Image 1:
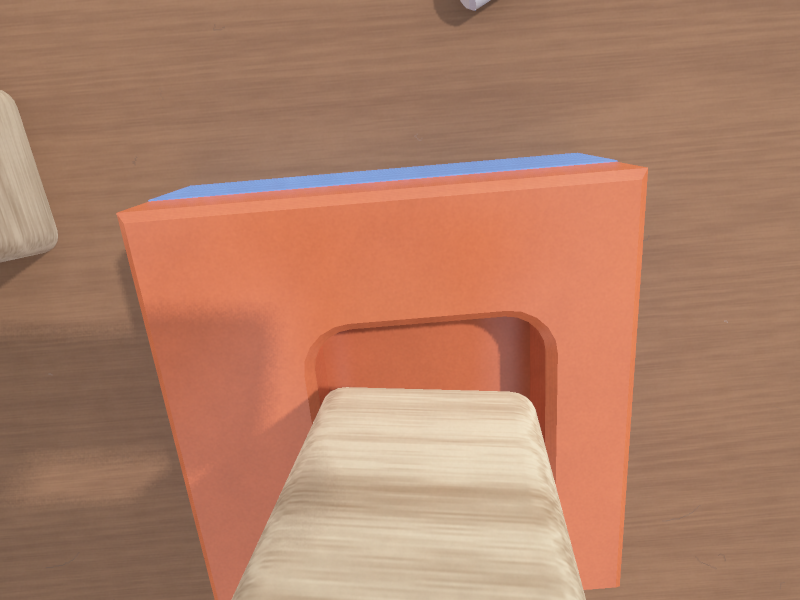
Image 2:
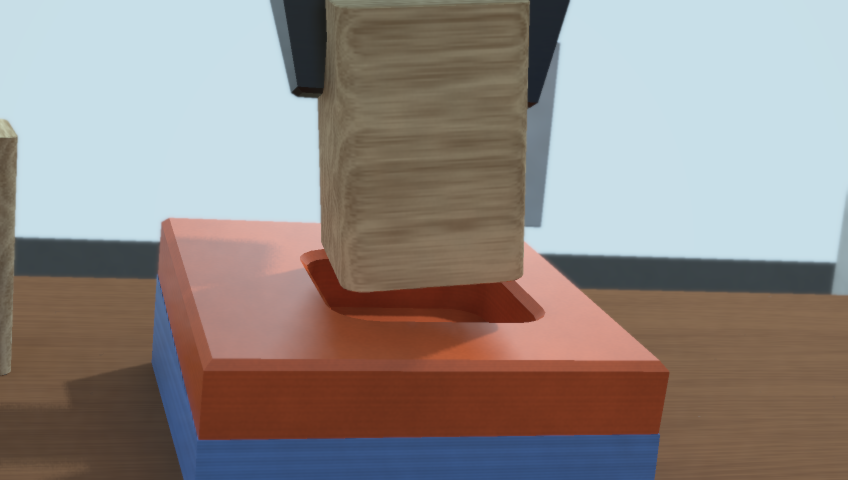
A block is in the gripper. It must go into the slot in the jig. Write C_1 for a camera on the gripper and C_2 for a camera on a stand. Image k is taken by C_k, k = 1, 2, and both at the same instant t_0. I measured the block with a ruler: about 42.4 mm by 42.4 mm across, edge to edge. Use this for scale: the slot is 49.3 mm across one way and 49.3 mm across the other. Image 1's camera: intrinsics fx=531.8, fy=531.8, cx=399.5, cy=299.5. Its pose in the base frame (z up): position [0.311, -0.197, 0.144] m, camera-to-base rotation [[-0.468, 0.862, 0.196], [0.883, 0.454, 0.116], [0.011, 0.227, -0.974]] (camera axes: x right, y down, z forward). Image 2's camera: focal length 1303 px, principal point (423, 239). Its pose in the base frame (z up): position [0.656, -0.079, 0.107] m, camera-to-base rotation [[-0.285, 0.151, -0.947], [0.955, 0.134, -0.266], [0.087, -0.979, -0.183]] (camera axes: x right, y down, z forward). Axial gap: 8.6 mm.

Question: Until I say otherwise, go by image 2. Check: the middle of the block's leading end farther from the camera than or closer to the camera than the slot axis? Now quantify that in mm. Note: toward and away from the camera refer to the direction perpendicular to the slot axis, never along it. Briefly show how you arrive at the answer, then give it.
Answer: Image 2: leading end at (418, 257), slot at (418, 283)
Image 1: leading end at (427, 479), slot at (435, 430)
Let g be the gap along the axis, d the offset away from image 2's camera, and s the offset to the right in image 2
s ≈ -0.8 mm
In image 2 it looks 6.1 mm out along the axis: 0.95 g + 0.31 d = 6.1
In image 1 it looks 9.5 mm out along the axis: 0.54 g - 0.78 d + 0.3 s = 9.5
Solving: g = 8.6 mm, d = -6.6 mm
Final answer: Closer, 6.6 mm
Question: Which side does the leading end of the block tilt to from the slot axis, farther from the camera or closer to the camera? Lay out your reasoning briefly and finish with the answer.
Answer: If it were straight, the block would be seen about 73° from end-on
It's seen about 71° from end-on
Its rear end leans 73 - 71 = 2° closer to the camera, so its leading end points farther from the camera
Final answer: Farther
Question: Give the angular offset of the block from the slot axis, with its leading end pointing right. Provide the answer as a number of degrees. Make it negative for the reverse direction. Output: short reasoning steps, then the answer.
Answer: Leading end at (418, 257)
50 mm back along its center line: (417, 49)
If it were straight, that would be at (443, 49)
The difference has a component of 24.9 px left
At about 4.39 px/mm, that's 24.9 / 4.39 = 5.7 mm
Its rear end leans asin(5.7 / 50) = 7° that way, so its leading end points right
Final answer: 7
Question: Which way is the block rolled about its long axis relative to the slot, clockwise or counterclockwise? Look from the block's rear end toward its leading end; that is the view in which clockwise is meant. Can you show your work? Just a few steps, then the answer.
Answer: Across its leading end, its midline runs from (330, 264) to (504, 251)
Matched to the slot, that would run from (331, 265) to (502, 250)
So it's rolled about 3° clockwise
Final answer: Clockwise
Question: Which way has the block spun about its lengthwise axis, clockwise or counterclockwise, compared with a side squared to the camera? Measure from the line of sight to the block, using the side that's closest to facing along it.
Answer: Counterclockwise
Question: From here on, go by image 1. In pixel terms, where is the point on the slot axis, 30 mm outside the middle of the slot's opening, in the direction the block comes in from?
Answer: (450, 531)
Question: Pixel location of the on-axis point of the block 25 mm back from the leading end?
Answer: (419, 578)
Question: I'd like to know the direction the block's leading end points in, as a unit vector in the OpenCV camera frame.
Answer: [0.10, -0.33, 0.94]
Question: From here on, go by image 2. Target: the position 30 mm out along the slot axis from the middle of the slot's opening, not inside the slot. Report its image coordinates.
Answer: (432, 165)
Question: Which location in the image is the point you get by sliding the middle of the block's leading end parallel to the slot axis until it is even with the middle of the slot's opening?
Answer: (414, 291)
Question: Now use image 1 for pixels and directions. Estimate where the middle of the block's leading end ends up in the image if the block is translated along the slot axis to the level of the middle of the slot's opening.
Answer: (424, 454)
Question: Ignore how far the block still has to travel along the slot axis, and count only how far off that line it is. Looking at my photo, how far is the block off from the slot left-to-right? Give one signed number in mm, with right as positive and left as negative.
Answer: -3.0 mm
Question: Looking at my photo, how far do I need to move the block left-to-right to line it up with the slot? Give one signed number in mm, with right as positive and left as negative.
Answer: +3.0 mm
